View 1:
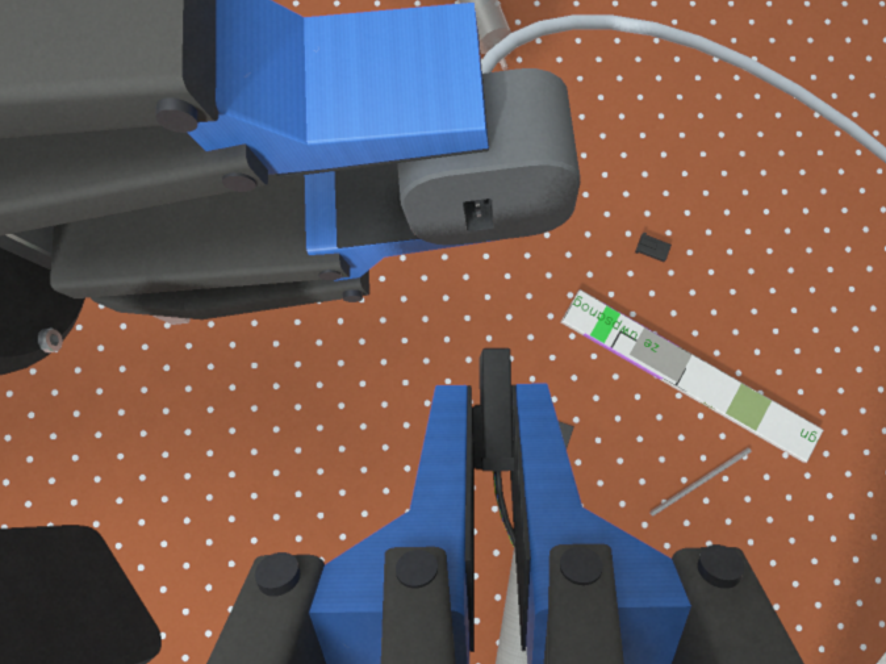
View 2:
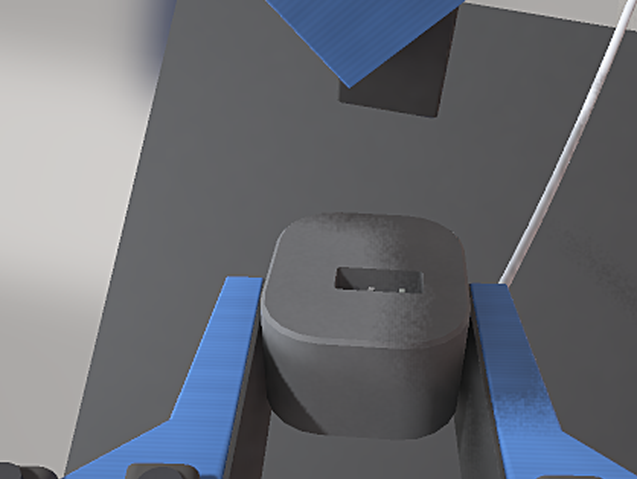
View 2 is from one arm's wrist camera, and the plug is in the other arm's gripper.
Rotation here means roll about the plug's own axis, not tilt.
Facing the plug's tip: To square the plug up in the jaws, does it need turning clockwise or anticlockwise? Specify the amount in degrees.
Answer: clockwise, 3°
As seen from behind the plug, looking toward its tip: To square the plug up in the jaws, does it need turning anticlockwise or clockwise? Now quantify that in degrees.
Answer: anticlockwise, 3°
